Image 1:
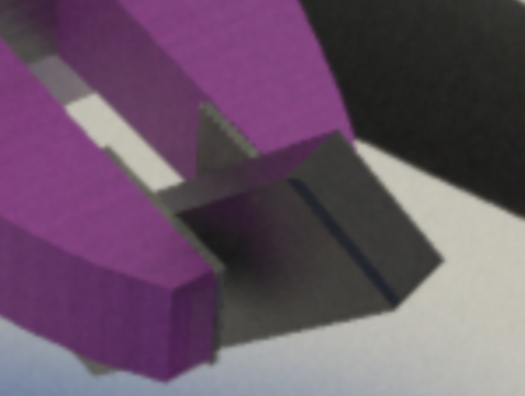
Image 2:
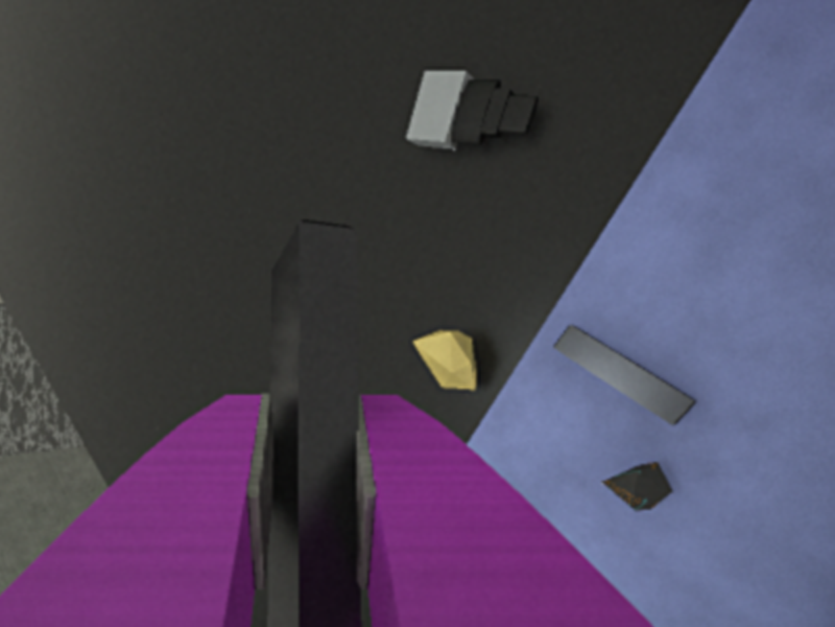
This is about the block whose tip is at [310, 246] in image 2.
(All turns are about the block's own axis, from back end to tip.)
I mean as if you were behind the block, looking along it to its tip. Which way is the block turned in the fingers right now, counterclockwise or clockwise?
Clockwise
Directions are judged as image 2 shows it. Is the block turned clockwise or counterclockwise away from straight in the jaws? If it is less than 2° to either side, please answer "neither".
Clockwise
